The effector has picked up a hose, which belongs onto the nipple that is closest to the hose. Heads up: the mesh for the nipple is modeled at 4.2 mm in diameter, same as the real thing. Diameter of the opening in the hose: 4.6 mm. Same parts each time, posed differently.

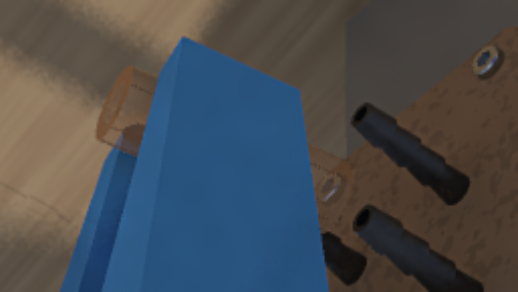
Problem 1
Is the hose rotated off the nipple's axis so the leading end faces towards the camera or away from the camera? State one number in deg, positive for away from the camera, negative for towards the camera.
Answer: -4
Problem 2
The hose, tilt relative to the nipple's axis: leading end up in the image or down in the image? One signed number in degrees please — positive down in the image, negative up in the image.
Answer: -12
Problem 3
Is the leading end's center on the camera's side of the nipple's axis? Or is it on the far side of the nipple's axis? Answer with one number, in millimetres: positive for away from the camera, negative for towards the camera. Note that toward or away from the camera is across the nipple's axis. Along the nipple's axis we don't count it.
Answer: +0.2
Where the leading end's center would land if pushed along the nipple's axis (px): [362, 218]
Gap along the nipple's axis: 3.9 mm

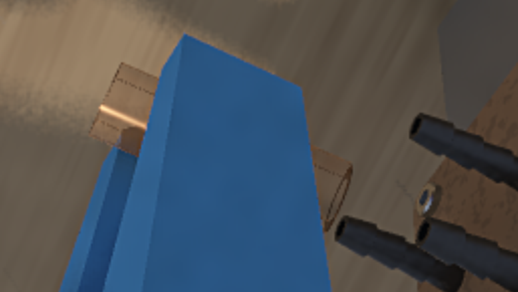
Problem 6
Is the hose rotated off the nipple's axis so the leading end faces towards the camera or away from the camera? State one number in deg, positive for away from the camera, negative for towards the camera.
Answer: -10
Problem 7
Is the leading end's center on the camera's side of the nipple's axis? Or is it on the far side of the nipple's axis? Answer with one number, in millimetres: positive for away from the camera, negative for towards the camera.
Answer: -1.0
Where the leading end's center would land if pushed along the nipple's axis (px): [424, 238]
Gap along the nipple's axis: 10.3 mm

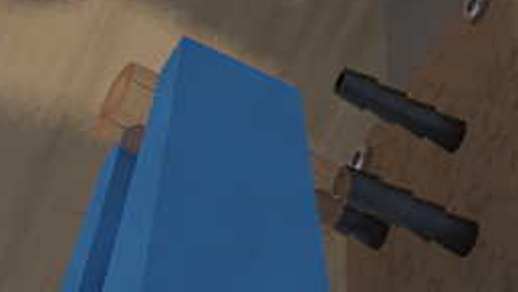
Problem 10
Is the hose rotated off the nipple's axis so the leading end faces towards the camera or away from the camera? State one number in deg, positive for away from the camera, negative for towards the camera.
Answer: +3
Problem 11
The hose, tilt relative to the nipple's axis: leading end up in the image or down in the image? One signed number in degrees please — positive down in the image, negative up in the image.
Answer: +2
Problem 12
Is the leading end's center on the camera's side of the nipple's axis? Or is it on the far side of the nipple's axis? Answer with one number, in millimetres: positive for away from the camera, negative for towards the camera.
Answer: -2.0
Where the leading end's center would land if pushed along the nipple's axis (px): [334, 206]
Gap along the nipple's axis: 0.3 mm

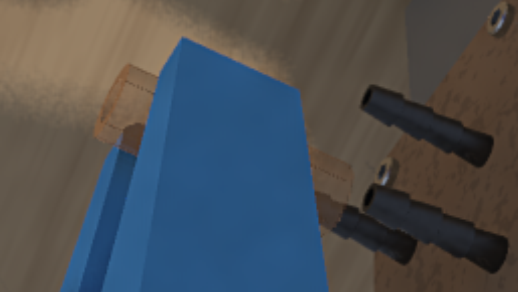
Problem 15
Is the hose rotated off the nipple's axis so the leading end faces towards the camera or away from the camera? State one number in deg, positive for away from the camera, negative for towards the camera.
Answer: 0
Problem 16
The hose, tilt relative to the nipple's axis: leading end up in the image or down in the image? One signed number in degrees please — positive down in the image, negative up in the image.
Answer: 0
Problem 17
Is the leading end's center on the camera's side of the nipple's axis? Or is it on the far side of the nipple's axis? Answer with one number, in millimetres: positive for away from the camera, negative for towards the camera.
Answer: -2.6
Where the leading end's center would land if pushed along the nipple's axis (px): [370, 216]
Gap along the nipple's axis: 4.1 mm

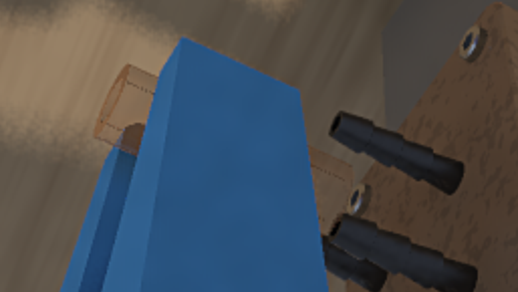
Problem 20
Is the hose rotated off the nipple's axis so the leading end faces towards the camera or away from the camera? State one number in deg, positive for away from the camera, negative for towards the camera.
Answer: 0
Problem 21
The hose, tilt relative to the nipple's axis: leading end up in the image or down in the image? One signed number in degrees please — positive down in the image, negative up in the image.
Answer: 0
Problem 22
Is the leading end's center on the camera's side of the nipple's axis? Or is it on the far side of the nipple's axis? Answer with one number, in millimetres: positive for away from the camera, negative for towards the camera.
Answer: -1.6
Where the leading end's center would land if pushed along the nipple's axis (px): [349, 206]
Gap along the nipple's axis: 1.6 mm

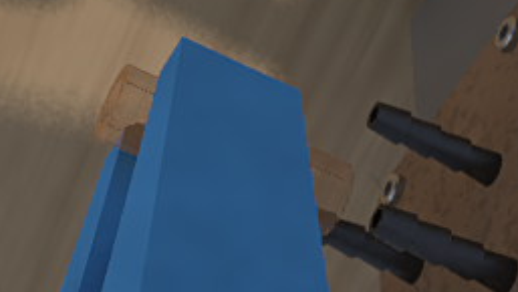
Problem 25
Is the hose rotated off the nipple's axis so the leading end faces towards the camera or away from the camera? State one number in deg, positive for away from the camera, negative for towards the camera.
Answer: 0
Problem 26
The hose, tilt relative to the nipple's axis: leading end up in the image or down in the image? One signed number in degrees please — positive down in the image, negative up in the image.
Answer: 0
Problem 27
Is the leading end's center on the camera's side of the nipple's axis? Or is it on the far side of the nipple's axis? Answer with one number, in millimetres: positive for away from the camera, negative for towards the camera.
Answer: 0.0
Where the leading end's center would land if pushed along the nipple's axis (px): [376, 218]
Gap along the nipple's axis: 4.9 mm

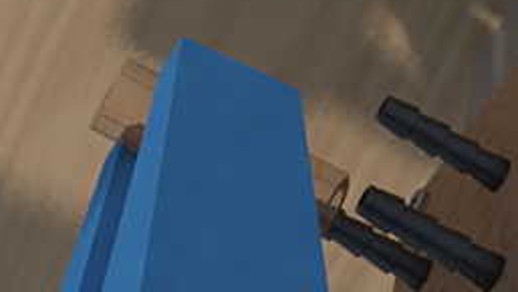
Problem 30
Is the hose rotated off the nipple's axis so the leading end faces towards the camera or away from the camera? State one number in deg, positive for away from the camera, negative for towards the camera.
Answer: +1
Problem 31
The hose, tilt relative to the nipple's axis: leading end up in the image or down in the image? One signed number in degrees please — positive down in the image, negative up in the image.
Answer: -2
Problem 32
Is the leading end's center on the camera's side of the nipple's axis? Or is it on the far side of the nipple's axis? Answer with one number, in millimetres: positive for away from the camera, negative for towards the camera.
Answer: -2.5
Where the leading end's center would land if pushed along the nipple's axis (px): [355, 223]
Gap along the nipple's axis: 2.8 mm

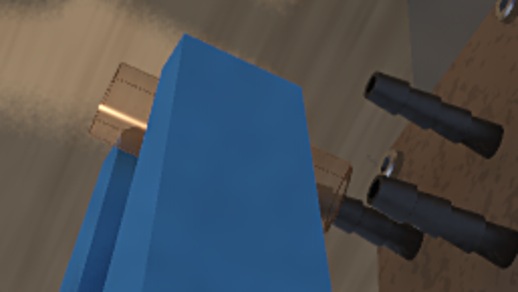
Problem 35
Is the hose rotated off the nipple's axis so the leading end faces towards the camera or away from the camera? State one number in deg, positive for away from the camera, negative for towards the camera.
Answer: -11
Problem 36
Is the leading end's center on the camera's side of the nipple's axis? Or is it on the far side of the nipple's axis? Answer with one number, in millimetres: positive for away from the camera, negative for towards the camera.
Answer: +1.9
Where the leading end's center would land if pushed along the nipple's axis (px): [358, 209]
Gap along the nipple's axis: 2.5 mm
